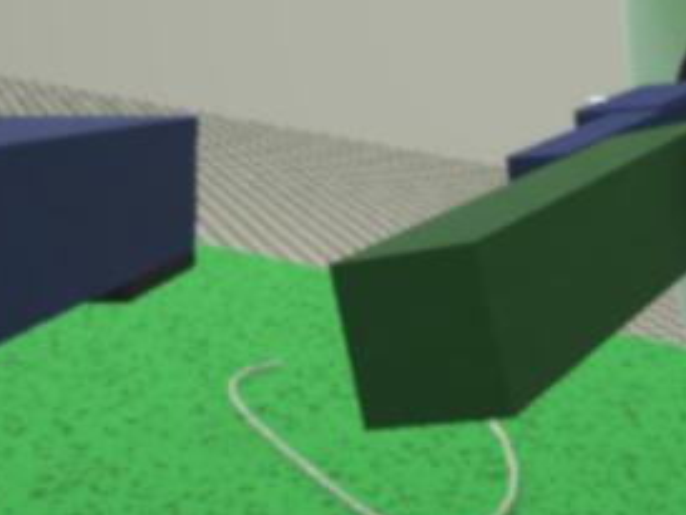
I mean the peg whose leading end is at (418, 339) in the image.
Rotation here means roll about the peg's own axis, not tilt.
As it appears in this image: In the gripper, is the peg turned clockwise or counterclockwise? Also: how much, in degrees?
7 deg counterclockwise

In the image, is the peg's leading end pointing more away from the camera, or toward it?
Toward
